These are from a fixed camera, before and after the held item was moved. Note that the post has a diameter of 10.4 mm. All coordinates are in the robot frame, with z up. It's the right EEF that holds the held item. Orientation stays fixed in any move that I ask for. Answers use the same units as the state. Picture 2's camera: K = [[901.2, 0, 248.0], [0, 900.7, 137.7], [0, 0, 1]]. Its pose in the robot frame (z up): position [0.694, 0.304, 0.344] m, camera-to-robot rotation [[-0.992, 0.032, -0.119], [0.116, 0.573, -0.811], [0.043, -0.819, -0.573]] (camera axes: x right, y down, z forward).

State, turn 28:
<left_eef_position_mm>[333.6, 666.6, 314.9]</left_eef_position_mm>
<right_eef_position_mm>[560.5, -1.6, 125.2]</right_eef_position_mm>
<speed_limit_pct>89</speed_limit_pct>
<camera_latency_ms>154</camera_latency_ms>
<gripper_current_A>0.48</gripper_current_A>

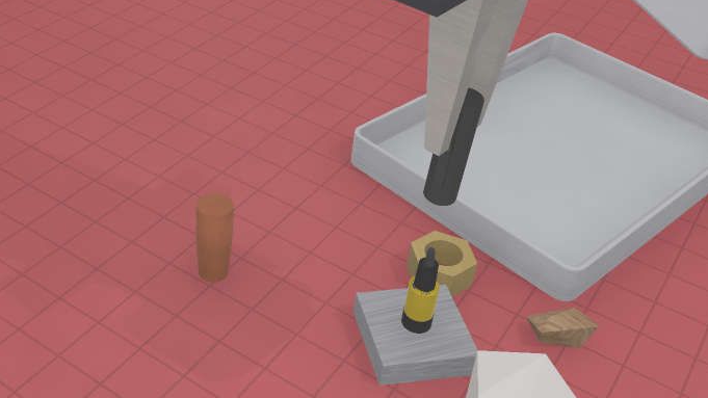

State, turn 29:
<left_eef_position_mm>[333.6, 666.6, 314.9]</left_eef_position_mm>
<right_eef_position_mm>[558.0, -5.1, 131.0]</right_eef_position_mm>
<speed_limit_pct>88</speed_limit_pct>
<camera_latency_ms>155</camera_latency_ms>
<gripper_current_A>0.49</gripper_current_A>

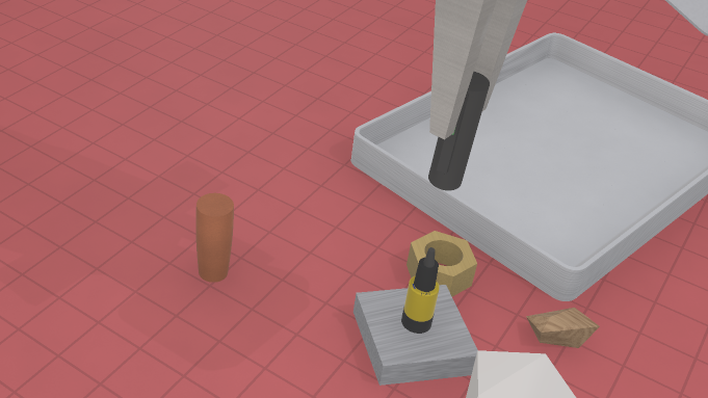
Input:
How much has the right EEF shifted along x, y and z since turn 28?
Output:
[-2.5, -3.5, 5.8]
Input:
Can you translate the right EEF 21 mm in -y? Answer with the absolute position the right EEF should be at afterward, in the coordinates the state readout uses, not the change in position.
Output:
[558.0, -26.1, 131.0]
